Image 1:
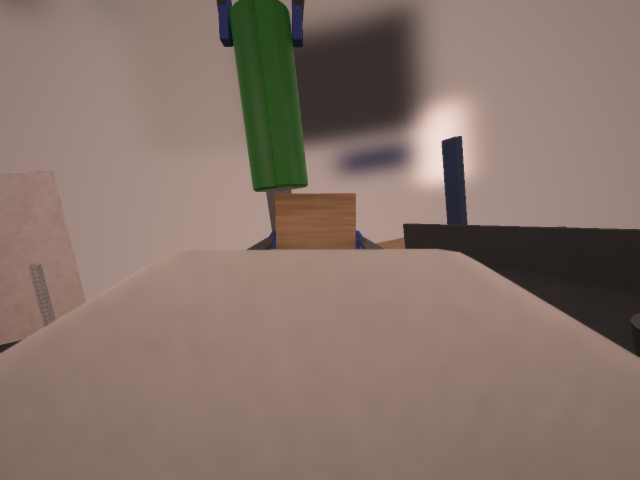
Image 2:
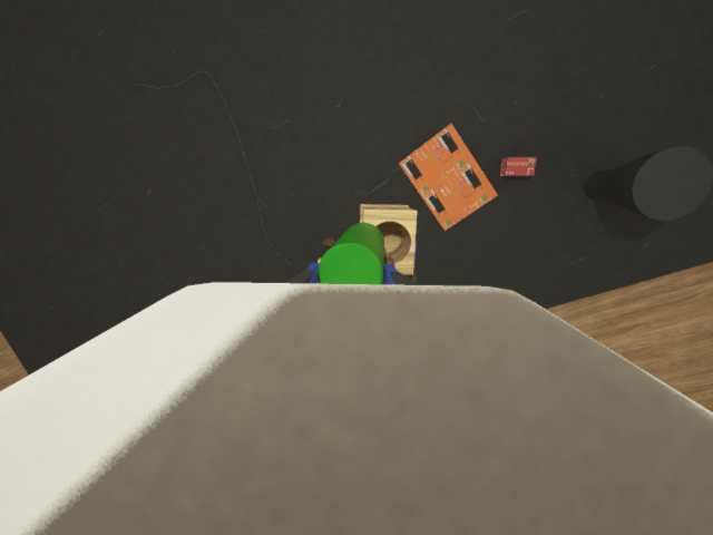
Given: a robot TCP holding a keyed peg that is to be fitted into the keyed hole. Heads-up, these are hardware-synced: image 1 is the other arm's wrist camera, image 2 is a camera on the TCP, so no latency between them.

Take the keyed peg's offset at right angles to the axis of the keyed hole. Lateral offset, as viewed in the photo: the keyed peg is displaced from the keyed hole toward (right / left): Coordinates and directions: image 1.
Left

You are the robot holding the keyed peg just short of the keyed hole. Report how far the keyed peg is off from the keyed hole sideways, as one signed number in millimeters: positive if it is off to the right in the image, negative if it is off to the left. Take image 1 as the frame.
-20.1 mm

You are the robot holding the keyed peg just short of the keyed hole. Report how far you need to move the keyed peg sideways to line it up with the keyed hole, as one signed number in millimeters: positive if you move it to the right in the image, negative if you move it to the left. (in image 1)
+20.1 mm

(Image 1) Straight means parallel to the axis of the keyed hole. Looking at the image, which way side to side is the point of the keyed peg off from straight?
Right
